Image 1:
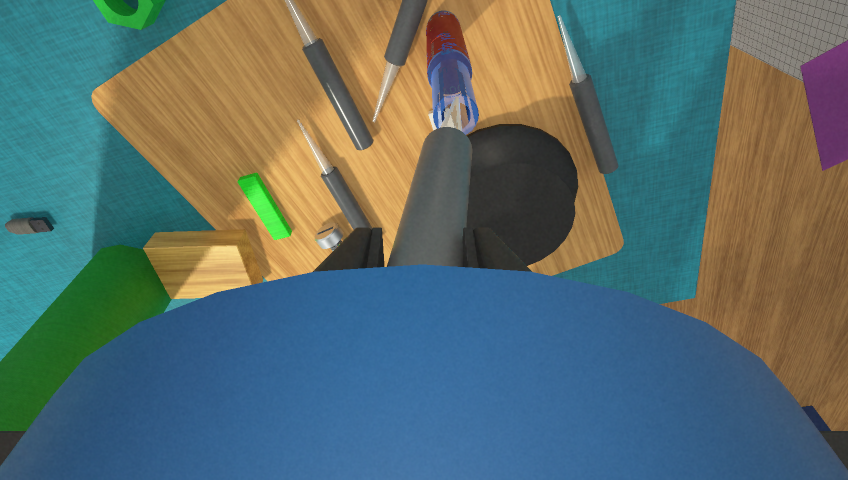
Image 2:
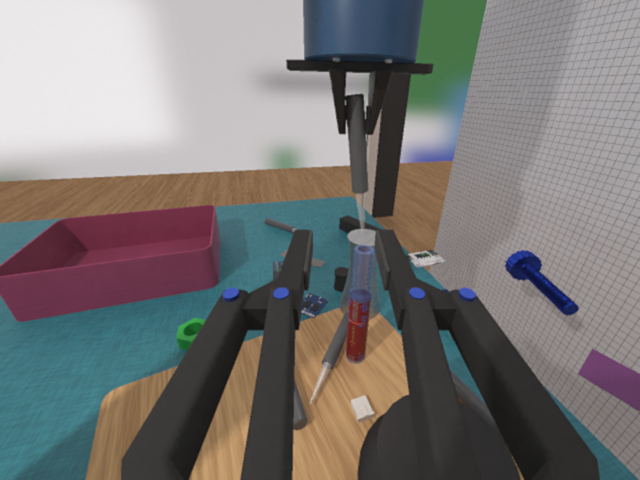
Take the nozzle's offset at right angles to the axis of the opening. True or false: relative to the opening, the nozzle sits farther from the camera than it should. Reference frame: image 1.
False
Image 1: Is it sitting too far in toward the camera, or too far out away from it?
Too far in toward the camera
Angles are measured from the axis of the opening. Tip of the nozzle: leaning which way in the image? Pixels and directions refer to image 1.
Right
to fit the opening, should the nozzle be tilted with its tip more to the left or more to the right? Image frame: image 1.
left
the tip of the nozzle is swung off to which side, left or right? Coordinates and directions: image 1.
right
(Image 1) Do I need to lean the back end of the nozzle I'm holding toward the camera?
No.
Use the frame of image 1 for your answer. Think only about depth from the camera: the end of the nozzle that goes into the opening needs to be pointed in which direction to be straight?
Toward the camera
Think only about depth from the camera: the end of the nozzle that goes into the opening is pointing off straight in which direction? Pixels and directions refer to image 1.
Away from the camera
